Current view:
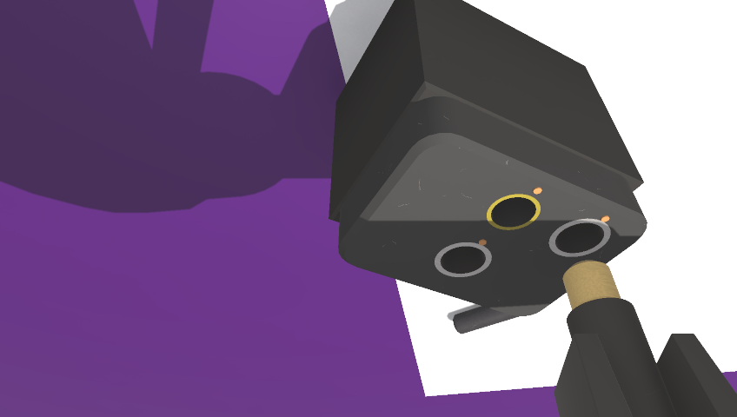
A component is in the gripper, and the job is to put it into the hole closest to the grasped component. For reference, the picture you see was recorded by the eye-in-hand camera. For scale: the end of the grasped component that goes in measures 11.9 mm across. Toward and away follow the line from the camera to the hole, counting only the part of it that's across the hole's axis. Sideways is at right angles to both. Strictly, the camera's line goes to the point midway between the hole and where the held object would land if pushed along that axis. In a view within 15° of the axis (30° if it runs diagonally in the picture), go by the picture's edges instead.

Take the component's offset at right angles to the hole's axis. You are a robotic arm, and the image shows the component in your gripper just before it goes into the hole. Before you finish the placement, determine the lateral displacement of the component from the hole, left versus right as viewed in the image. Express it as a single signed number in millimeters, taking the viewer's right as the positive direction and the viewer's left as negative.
-1.4 mm
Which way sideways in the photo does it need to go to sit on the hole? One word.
right
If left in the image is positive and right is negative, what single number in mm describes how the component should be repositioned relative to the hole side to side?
-1.4 mm
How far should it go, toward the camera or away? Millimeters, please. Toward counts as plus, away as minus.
+3.4 mm
